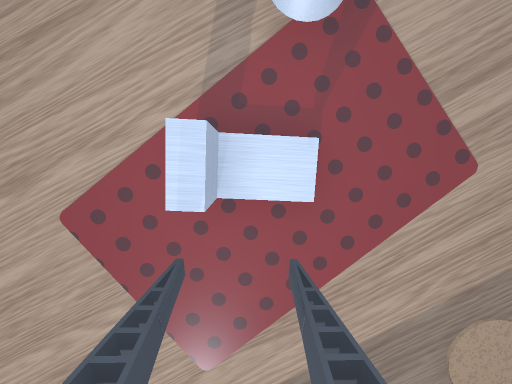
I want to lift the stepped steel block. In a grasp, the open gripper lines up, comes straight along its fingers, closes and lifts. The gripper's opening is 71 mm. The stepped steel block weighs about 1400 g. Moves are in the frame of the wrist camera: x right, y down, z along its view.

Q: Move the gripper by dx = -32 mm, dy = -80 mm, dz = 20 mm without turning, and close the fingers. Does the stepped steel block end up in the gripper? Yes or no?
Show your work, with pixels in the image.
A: Open fingertips: [150, 153] and [244, 155]
Their height above the table: 38 mm
Way in: clear.
The fingers overlap it by 39 mm from their tips.
Width at the pads: 25 mm
Once gripped, the pads press on it head-on.
Weight: about 1400 g
Center of mass: [230, 166]
The pads can hold that.
Answer: Yes
